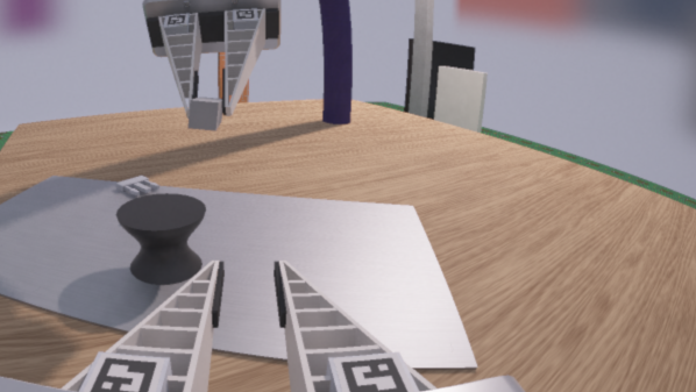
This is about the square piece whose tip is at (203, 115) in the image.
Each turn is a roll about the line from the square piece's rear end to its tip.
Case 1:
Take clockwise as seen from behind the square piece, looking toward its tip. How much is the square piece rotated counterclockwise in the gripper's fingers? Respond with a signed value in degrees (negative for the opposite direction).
9
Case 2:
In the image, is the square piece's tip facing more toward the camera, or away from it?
Toward
